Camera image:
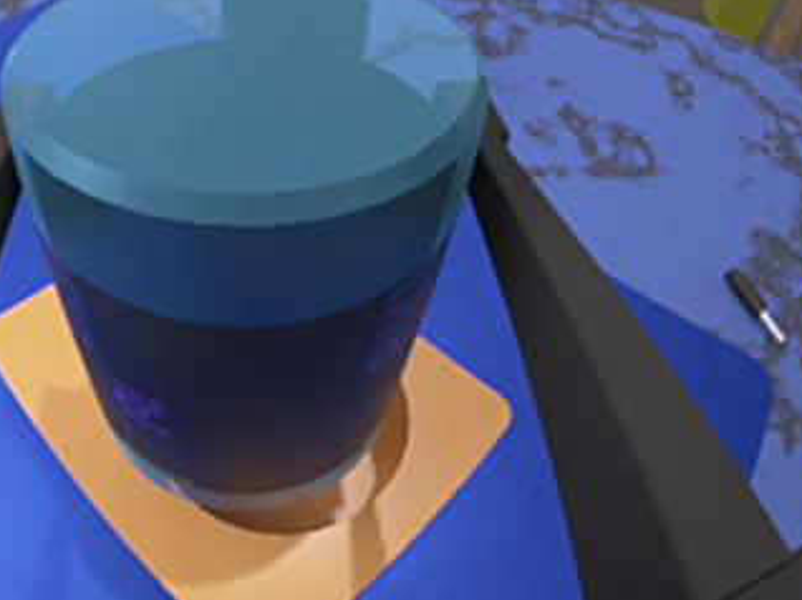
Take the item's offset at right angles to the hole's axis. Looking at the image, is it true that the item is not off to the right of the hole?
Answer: Yes

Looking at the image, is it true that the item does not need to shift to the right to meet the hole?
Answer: No

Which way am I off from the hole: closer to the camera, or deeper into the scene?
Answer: Closer to the camera.

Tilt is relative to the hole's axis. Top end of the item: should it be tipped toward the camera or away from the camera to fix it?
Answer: toward

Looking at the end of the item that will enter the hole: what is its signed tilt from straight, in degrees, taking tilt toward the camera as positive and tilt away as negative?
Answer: 8°

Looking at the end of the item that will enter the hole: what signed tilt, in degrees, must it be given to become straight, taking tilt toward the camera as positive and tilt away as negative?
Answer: -8°
